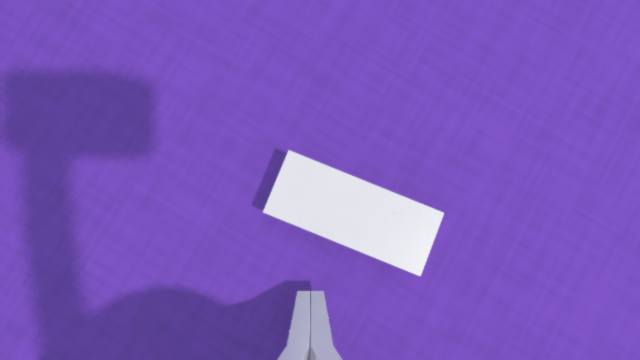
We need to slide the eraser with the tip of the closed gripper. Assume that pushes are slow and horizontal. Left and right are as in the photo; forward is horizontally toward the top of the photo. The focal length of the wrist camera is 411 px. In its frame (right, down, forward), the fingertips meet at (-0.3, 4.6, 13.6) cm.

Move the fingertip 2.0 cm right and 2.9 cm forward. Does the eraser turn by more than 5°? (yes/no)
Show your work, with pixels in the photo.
The push goes from (310, 317) to (369, 230).
In the photo, it goes mostly up.
The center of mass is at (352, 212).
The push's line passes right of the center of mass.
Pushing up, right of the center of mass, turns it counterclockwise.
Answer: yes
